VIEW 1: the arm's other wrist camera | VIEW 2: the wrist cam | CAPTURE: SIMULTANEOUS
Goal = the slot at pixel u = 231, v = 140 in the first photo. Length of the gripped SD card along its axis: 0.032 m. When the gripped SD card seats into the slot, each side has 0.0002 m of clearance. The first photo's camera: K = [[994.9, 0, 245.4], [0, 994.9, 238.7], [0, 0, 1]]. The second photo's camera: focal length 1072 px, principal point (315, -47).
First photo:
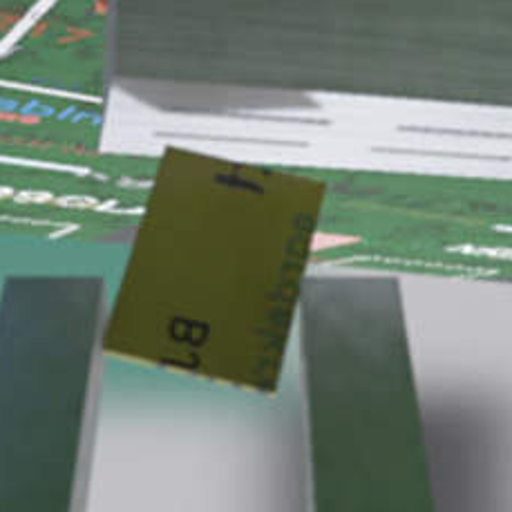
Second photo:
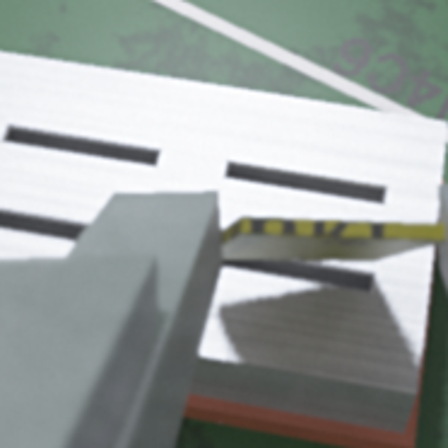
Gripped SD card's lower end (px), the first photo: (246, 165)
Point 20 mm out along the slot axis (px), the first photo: (228, 264)
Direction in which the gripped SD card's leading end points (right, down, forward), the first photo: [0.24, -0.89, 0.39]
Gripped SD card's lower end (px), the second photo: (288, 252)
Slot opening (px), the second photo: (305, 182)
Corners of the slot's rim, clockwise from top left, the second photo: (228, 161), (385, 187), (383, 203), (224, 176)
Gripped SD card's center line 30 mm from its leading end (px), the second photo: (343, 230)
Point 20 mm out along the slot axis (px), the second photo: (304, 123)
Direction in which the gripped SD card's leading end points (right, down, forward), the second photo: [-0.23, 0.34, 0.91]
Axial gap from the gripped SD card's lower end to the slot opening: 7.3 mm
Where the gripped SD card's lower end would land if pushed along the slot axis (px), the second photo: (289, 270)
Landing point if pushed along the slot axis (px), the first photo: (247, 116)
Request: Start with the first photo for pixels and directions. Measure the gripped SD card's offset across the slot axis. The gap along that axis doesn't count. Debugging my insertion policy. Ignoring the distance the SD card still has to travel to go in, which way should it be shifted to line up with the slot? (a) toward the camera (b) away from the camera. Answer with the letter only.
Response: b
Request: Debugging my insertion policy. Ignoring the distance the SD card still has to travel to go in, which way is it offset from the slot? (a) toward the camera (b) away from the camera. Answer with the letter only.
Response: a
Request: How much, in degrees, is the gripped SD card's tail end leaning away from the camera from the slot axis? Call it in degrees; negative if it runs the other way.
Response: -15
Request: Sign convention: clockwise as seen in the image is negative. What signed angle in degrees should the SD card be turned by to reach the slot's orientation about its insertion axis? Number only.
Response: -11
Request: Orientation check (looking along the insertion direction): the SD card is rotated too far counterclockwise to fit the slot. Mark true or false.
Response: True
